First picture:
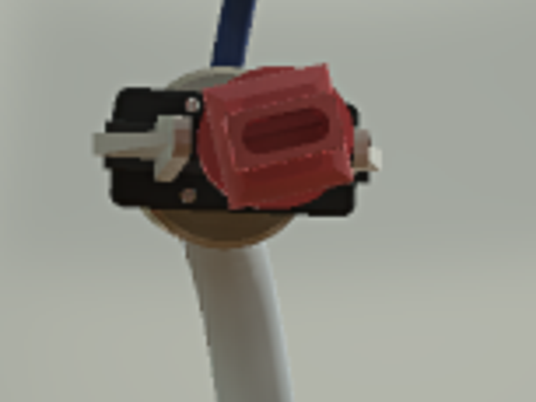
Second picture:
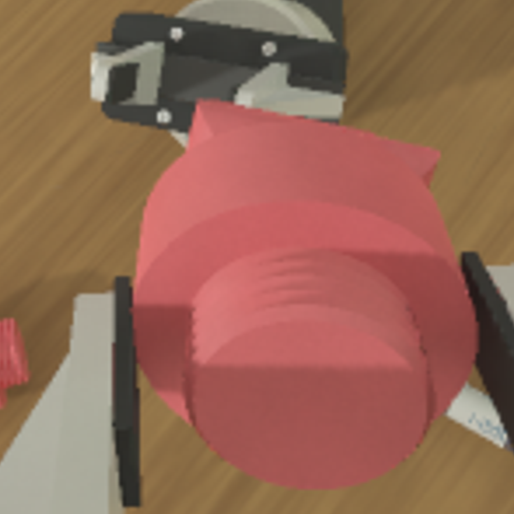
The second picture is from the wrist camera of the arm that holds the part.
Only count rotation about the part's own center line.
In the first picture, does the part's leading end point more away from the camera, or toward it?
toward
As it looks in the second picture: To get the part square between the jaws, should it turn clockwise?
no
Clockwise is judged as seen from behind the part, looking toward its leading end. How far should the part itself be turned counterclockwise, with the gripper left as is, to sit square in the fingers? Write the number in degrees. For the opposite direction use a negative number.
16
